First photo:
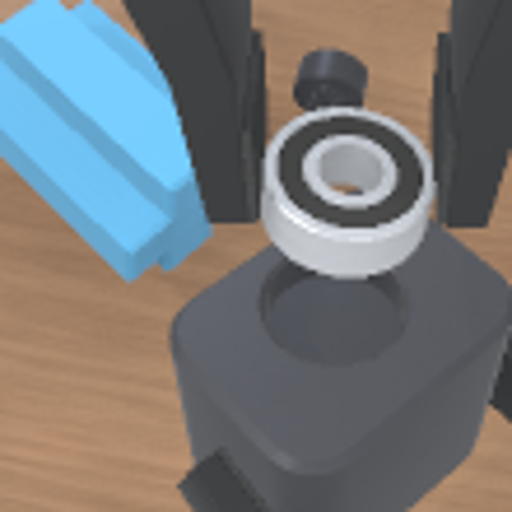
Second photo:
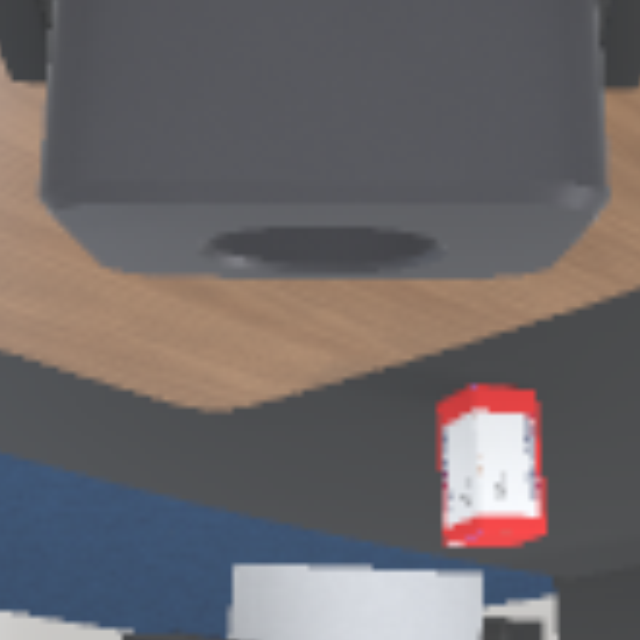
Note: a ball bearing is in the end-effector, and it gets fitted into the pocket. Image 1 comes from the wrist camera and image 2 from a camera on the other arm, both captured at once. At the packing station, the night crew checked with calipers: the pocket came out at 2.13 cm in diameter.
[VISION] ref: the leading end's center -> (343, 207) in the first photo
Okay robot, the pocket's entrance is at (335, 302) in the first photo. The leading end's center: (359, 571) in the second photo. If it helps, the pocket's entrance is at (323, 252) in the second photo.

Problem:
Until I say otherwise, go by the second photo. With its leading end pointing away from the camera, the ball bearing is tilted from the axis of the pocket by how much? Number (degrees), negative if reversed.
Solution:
4
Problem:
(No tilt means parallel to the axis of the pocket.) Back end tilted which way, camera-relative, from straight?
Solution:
Toward the camera.
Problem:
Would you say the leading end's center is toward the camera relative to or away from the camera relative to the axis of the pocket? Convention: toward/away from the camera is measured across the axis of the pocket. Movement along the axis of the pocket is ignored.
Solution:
toward
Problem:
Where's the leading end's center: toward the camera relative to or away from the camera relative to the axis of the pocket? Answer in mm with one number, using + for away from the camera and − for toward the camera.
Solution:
-4
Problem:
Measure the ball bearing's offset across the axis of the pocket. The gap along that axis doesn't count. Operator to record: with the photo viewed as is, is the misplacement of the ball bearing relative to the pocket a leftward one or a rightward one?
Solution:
Rightward
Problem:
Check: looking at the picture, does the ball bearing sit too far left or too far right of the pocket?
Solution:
Too far right
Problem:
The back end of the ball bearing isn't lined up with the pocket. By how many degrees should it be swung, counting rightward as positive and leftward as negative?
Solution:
+3°
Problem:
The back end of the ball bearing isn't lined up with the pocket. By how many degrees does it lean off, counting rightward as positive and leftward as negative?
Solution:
-3°
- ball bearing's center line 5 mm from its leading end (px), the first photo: (348, 182)
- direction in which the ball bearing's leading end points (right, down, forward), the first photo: [-0.10, 0.63, 0.77]
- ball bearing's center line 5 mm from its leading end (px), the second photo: (355, 628)
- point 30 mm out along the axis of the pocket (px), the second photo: (319, 582)
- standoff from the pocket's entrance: 29 mm
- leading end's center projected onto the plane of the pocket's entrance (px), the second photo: (360, 243)
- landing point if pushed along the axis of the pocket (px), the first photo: (337, 332)
